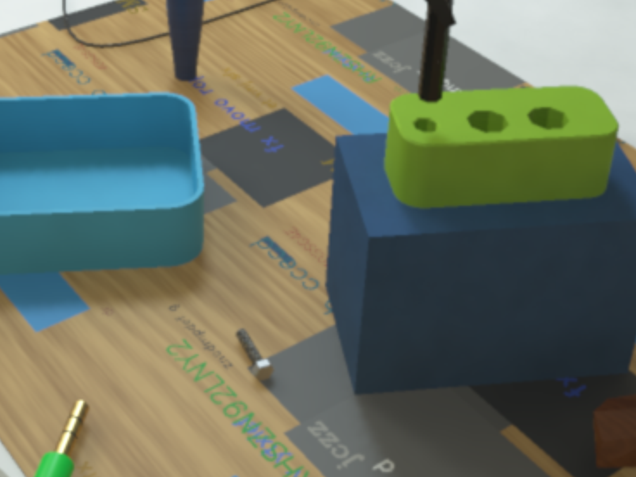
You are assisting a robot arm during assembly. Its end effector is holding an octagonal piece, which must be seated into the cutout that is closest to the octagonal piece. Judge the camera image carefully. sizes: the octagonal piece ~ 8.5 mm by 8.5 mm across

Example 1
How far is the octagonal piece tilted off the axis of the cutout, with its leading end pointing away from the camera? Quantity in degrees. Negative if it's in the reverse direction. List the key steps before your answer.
Leading end at (429, 97)
30 mm back along its center line: (437, 26)
If it were straight, that would be at (437, 26)
The difference has a component of 0.0 px nearer to the camera
At about 1.34 px/mm, that's 0.0 / 1.34 = 0.0 mm
Its upper end leans asin(0.0 / 30) = 0° that way
So: 0
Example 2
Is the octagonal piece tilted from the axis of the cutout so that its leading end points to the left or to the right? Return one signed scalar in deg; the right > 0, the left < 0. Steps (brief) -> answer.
Leading end at (429, 97)
30 mm back along its center line: (437, 26)
If it were straight, that would be at (437, 26)
The difference has a component of 0.3 px to the left
At about 2.81 px/mm, that's 0.3 / 2.81 = 0.1 mm
Its upper end leans asin(0.1 / 30) = 0° that way
So: 0
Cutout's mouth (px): (426, 124)
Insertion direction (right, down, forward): [-0.03, 0.84, 0.54]
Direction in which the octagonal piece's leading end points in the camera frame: [-0.02, 0.84, 0.54]
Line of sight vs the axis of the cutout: 57°
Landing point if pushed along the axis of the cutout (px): (426, 124)
